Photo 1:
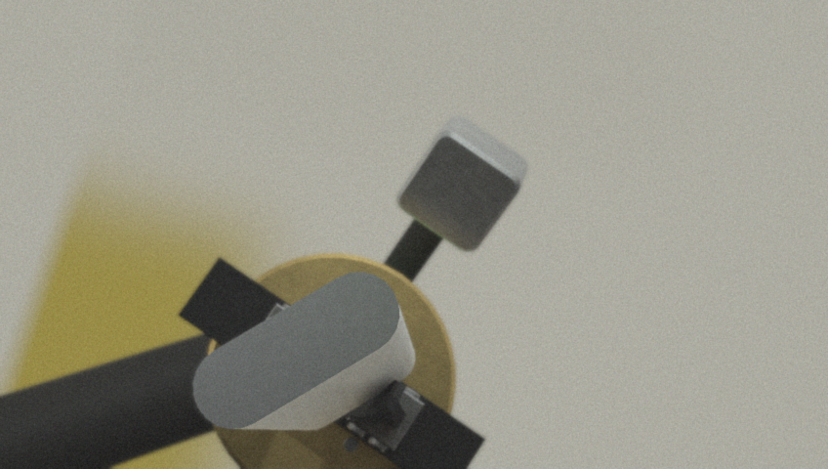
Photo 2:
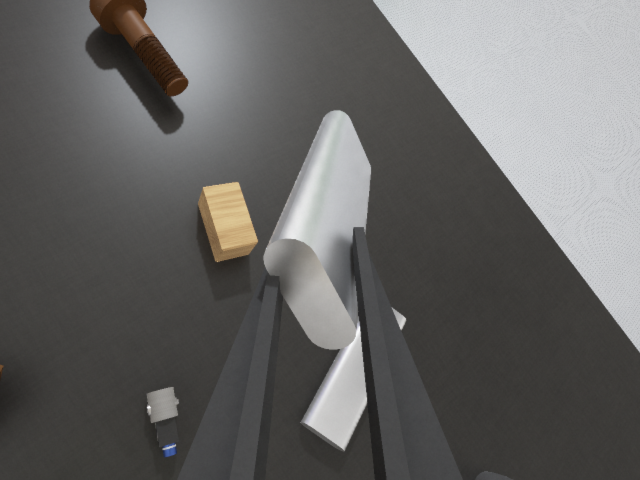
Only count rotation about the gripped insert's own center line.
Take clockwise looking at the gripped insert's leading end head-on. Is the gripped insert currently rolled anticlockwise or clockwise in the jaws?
clockwise
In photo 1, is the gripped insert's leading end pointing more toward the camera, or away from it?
toward
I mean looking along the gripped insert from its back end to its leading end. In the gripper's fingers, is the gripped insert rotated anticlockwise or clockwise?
anticlockwise
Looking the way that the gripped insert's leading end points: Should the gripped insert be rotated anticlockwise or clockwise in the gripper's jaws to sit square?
clockwise
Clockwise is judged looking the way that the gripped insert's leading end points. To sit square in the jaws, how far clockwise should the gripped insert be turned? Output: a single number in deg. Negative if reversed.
25
